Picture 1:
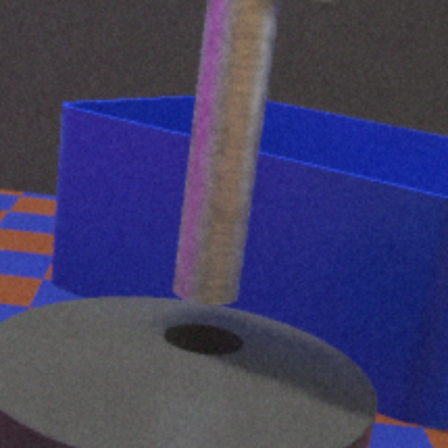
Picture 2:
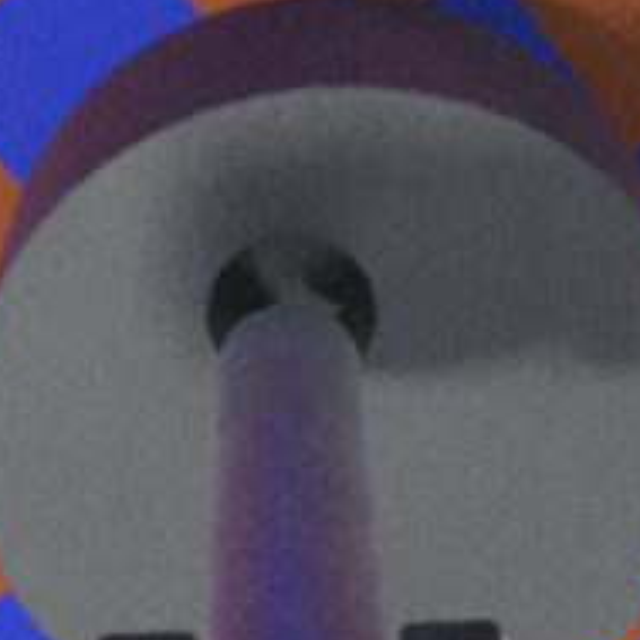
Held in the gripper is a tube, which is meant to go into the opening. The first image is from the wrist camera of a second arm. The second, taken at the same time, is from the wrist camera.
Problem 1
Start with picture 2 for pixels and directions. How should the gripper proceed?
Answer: It's lined up and straight, so slide it straight in.
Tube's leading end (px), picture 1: (205, 293)
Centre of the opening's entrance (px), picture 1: (203, 338)
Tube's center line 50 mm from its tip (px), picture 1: (231, 95)
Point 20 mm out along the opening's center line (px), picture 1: (213, 266)
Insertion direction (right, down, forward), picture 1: [-0.11, 0.93, 0.35]
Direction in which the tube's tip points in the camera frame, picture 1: [-0.11, 0.93, 0.35]
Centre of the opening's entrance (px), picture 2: (291, 315)
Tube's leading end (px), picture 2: (288, 368)
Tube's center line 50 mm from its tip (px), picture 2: (297, 594)
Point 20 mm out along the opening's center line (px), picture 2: (294, 387)
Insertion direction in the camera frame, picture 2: [-0.03, -0.50, 0.86]
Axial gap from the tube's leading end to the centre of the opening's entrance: 13 mm
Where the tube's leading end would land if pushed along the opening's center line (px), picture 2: (287, 323)
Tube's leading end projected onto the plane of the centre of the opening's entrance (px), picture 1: (199, 339)
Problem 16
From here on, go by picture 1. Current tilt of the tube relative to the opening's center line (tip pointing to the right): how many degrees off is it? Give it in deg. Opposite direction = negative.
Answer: 0
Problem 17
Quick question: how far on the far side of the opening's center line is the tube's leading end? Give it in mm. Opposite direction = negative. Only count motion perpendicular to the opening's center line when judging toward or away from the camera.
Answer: -1
